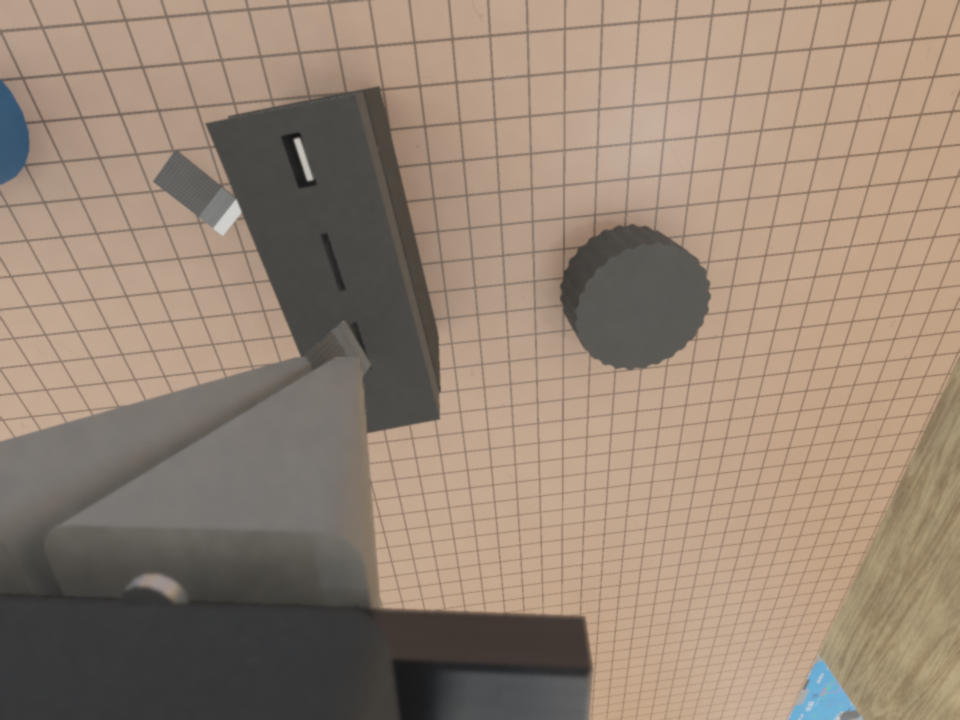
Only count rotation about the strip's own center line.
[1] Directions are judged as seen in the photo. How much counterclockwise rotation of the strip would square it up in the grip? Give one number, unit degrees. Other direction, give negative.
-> -24
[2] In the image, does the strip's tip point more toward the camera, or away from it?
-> Away
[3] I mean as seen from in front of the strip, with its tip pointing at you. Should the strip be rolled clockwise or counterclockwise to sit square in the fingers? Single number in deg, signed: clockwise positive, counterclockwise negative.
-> -24
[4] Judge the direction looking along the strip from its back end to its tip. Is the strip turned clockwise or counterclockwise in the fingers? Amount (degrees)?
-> 24 degrees counterclockwise
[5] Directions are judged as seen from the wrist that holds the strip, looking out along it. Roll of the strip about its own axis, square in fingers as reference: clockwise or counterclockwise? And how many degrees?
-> 24 degrees counterclockwise
